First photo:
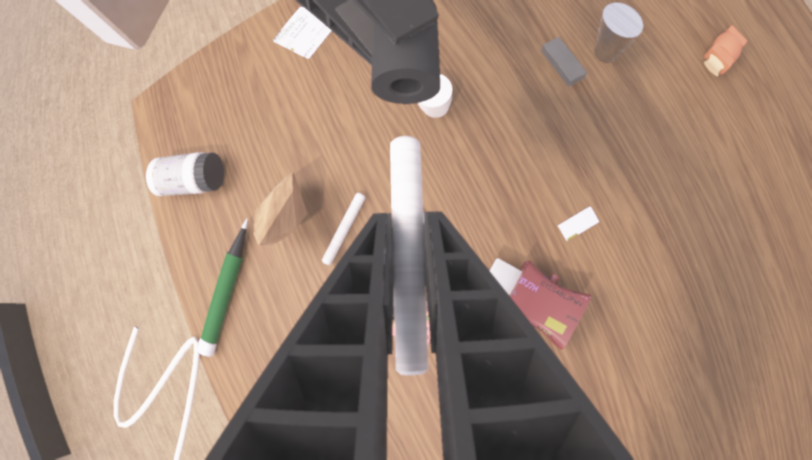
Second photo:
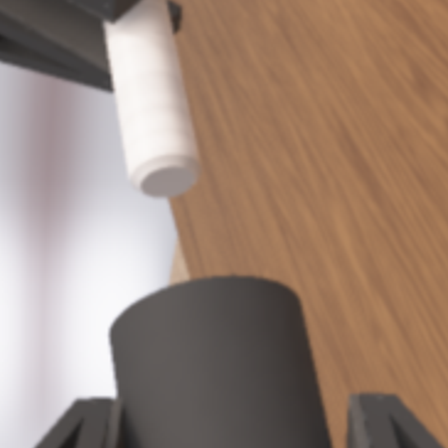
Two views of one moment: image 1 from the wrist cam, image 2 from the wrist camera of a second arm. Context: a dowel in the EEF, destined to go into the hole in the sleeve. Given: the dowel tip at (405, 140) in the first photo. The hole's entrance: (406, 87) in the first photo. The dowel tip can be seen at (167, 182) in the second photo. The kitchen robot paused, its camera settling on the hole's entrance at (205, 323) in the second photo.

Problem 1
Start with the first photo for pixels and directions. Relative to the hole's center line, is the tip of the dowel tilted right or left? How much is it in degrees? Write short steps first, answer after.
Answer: Tip at (405, 140)
50 mm back along its center line: (410, 311)
If it were straight, that would be at (405, 311)
The difference has a component of 4.7 px right
At about 3.65 px/mm, that's 4.7 / 3.65 = 1.3 mm
Its rear end leans asin(1.3 / 50) = 1° that way, so its tip points left
Answer: 1° left
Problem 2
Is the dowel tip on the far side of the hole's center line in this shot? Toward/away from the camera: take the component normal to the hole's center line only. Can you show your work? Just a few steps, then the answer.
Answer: The first photo: tip at (405, 140), hole at (406, 87)
The second photo: tip at (167, 182), hole at (205, 323)
Let g be the gap along the axis, d the offset away from the first photo's camera, and s the offset to the right in the first photo
s ≈ -0.3 mm
In the first photo it looks 16.0 mm out along the axis: 0.86 g + 0.52 d = 16.0
In the second photo it looks -1.5 mm across the axis (right is positive): 0.99 d - 0.16 s = -1.5
Solving: g = 19.6 mm, d = -1.6 mm
Answer: no
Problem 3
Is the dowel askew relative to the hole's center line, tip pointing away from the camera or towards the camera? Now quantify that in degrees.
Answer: 0°
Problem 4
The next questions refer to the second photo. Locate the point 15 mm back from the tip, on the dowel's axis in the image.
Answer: (149, 90)
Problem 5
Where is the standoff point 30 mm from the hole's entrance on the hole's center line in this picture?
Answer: (167, 116)
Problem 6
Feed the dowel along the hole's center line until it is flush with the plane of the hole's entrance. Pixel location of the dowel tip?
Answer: (192, 324)
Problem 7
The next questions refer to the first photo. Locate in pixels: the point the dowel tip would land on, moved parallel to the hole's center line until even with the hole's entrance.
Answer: (405, 85)
